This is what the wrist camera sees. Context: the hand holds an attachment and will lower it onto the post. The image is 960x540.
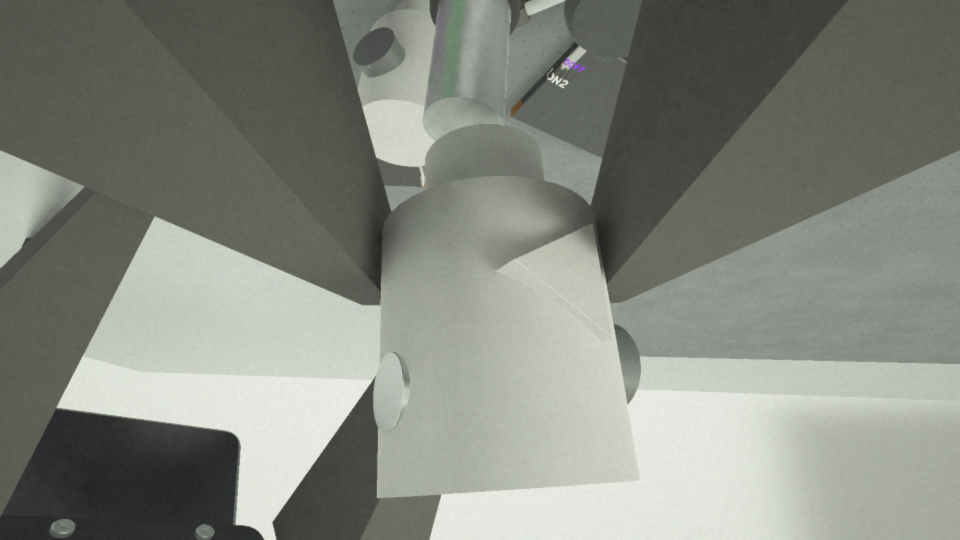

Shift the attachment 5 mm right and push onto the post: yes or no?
No. That move goes the wrong way. Swing the attachment's rear end 7° left, pivoting on its leading end. Shift the attachment 5 mm left. Then guide it straight on.
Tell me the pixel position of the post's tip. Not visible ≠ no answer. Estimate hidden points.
[463, 126]
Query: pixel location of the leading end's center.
[482, 161]
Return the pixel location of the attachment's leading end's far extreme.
[479, 193]
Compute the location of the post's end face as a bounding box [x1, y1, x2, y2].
[422, 96, 503, 151]
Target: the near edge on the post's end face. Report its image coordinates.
[464, 97]
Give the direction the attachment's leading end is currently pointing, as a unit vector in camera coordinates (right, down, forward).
[-0.06, -0.92, 0.40]
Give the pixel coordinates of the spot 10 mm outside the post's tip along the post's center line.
[459, 163]
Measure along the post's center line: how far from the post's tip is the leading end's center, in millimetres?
9 mm
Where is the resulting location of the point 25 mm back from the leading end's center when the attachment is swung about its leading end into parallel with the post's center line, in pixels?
[474, 268]
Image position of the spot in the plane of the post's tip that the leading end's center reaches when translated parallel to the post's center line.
[485, 126]
